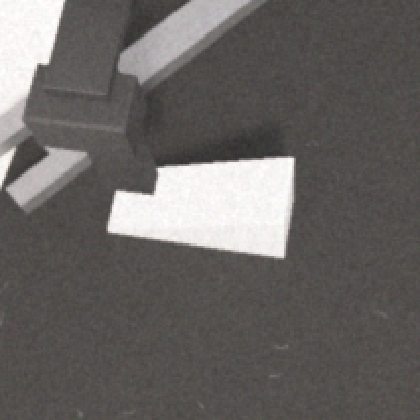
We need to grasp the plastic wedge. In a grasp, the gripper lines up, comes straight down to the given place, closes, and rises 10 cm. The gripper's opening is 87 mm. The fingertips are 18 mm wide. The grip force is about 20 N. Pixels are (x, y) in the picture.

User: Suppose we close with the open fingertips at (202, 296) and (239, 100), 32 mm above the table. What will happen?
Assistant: It's held firmly, and lifts cleanly.
